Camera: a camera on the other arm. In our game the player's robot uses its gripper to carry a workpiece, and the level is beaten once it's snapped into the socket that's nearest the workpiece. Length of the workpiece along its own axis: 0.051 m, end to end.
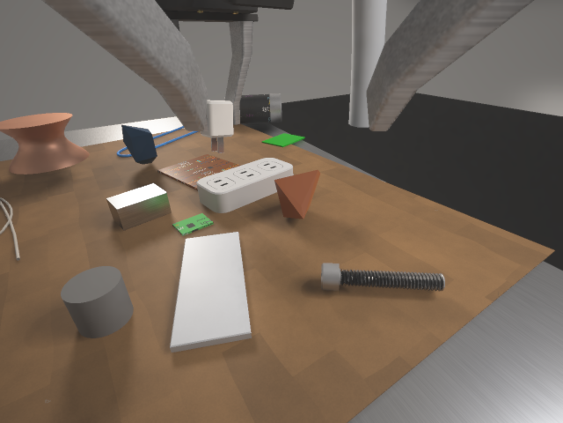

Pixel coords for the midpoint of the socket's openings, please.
(221,182)

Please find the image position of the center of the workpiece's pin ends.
(217,152)

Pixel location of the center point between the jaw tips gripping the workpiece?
(217,126)

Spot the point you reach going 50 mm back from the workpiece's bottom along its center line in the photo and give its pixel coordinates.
(215,101)

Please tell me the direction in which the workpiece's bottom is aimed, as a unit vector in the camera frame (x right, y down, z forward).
[-0.03, 0.93, 0.36]

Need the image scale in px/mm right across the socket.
1.0

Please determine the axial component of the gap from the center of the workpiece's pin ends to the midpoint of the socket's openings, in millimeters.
30.6 mm

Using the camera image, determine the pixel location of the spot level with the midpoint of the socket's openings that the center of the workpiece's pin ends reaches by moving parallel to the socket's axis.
(221,179)

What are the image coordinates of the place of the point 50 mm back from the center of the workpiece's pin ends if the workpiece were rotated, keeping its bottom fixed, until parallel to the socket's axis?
(210,102)

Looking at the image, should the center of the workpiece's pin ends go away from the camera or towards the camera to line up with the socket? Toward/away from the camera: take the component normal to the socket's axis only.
Towards

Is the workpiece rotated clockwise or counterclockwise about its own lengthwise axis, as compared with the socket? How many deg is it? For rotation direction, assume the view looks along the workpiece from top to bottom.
Can't tell exactly from this view: somewhere between 8.0° clockwise and 27.0° counterclockwise. A closer look or another angle would help.

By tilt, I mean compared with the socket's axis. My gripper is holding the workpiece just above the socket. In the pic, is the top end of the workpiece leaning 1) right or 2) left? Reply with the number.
1

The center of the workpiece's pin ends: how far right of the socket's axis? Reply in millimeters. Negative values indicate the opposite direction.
1.1

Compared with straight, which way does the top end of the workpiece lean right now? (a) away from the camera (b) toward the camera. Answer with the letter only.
a

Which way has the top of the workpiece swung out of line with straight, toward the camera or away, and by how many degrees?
Away from the camera, 7.0°
